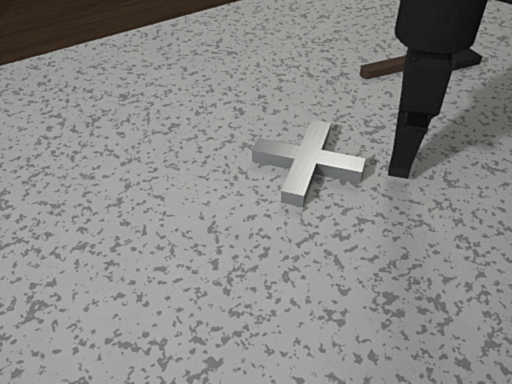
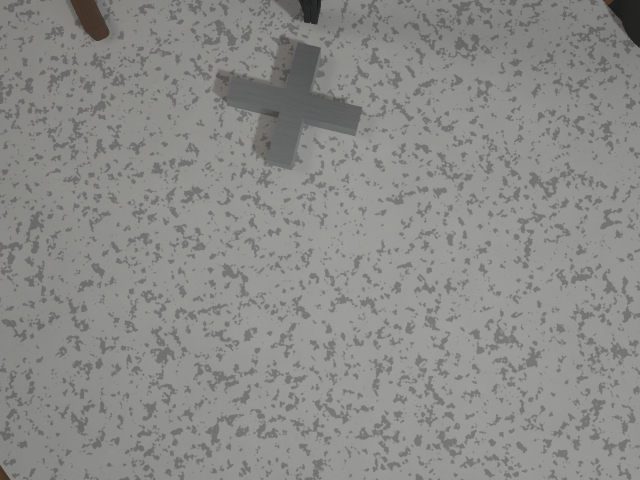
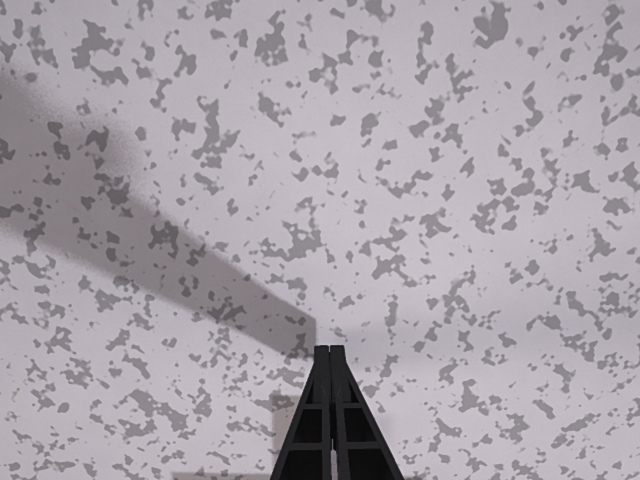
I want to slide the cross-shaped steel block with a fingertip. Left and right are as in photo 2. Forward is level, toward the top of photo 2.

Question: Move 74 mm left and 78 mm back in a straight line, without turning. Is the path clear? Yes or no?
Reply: No
